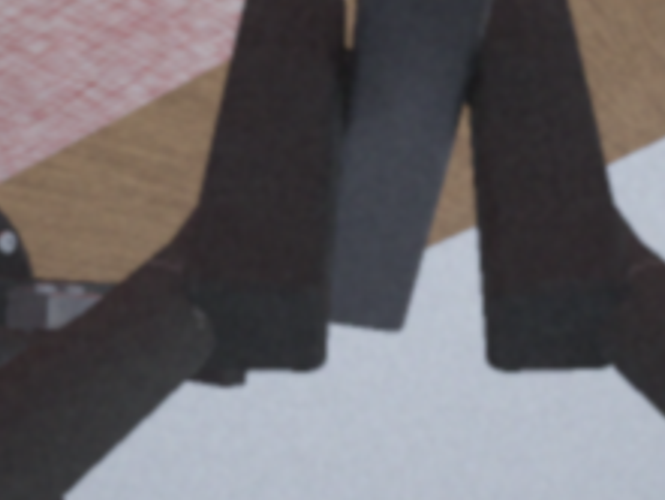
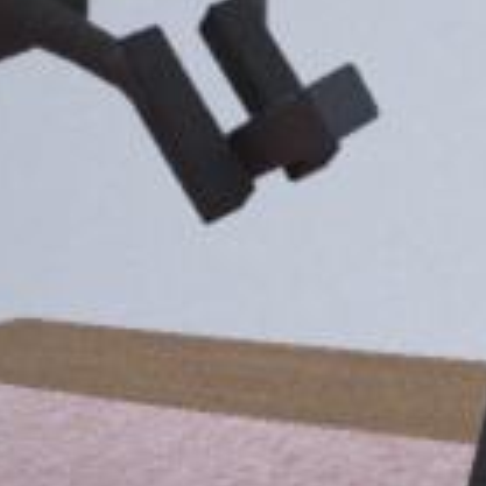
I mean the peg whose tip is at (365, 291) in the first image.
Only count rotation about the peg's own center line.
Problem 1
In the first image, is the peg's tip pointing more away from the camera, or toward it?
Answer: away
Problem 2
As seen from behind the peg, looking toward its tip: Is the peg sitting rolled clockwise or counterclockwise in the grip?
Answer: clockwise
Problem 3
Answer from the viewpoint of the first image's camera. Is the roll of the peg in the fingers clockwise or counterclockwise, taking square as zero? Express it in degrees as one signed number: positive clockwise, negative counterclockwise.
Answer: 6
